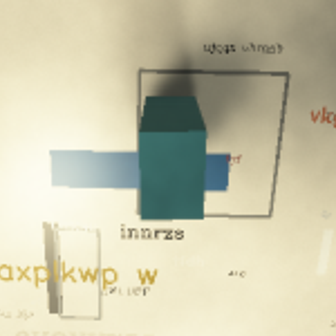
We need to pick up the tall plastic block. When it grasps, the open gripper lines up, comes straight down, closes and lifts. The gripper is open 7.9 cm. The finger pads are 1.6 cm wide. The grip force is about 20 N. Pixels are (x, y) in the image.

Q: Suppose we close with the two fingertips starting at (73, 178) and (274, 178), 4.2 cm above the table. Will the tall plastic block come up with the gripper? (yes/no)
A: yes
